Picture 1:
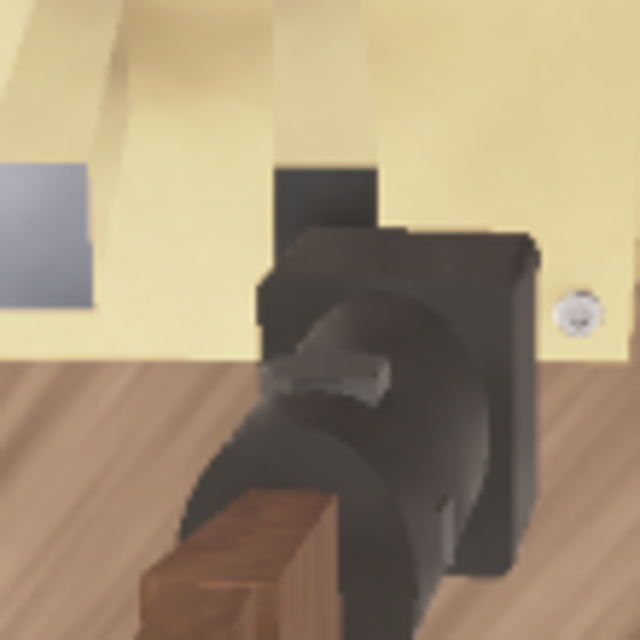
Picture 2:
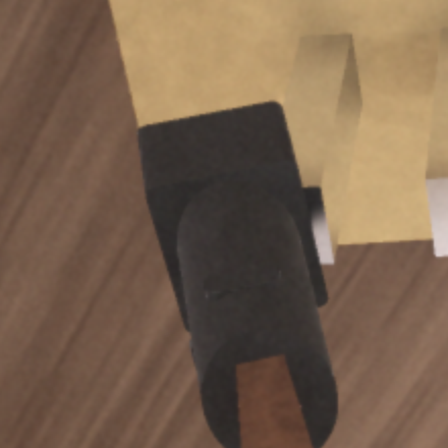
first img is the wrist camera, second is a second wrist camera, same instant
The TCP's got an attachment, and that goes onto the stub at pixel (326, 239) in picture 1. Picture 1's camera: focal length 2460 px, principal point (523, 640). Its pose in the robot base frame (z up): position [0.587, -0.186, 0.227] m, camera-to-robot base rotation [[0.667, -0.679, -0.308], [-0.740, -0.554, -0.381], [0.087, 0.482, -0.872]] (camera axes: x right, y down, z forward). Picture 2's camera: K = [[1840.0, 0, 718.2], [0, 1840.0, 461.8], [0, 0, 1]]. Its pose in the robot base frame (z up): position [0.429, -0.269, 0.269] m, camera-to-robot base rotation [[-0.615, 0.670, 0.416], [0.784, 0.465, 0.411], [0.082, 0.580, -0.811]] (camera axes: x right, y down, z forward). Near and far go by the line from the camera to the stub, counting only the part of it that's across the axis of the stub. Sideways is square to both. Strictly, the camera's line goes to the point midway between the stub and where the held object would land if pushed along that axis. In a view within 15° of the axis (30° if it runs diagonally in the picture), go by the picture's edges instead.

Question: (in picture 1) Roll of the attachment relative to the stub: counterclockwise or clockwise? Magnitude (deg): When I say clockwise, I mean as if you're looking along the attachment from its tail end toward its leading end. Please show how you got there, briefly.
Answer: Across its leading end, its midline runs from (304, 364) to (539, 374)
Matched to the stub, that would run from (304, 360) to (539, 378)
So it's rolled about 2° counterclockwise
Answer: counterclockwise, 2 degrees
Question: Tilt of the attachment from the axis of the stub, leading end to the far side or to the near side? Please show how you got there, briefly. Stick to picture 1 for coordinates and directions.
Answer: Leading end at (421, 369)
30 mm back along its center line: (343, 503)
If it were straight, that would be at (445, 552)
The difference has a component of 52.4 px to the near side
At about 14.24 px/mm, that's 52.4 / 14.24 = 3.7 mm
Its tail end leans asin(3.7 / 30) = 7° that way, so its leading end points to the far side
Answer: far side
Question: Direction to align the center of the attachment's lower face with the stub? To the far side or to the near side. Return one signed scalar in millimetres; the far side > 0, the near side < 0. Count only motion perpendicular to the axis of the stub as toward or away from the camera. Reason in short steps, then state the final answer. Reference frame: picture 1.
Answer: Picture 1: leading end at (421, 369), stub at (326, 239)
Picture 2: leading end at (227, 185), stub at (297, 227)
Let g be the gap along the axis, d the offset away from picture 1's camera, and s the offset to the right in picture 1
s ≈ 6.0 mm
In picture 1 it looks 9.8 mm out along the axis: 0.34 g + 0.94 d - 0.05 s = 9.8
In picture 2 it looks -3.0 mm out along the axis: 0.49 g - 0.79 d + 0.37 s = -3.0
Solving: g = 4.2 mm, d = 9.2 mm
Answer: -9.2
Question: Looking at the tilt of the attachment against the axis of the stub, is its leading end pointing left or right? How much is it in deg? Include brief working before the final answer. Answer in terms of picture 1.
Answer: Leading end at (421, 369)
30 mm back along its center line: (343, 503)
If it were straight, that would be at (445, 552)
The difference has a component of 97.2 px left
At about 15.88 px/mm, that's 97.2 / 15.88 = 6.1 mm
Its tail end leans asin(6.1 / 30) = 12° that way, so its leading end points right
Answer: right, 12 degrees
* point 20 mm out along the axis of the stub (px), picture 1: (332, 341)
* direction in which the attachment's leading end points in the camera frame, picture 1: [0.13, -0.38, 0.92]
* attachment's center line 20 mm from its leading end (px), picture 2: (245, 275)
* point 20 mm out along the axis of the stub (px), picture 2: (280, 305)
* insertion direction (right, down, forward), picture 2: [-0.08, -0.58, 0.81]
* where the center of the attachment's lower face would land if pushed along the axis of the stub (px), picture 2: (231, 170)
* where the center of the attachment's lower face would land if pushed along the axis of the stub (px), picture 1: (418, 348)
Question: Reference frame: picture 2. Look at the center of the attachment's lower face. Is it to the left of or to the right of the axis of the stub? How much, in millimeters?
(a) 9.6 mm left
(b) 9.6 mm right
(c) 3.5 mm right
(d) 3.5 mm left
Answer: a
